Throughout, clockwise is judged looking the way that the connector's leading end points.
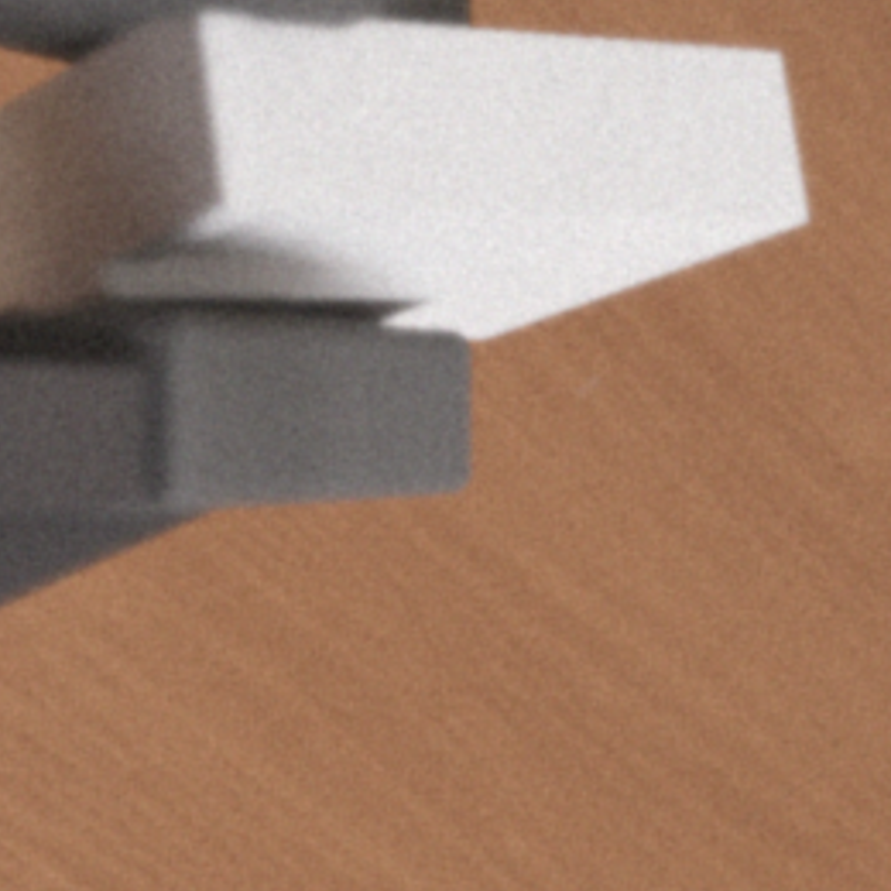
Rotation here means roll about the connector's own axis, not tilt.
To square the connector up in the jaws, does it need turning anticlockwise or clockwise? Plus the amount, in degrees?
12.0 degrees clockwise
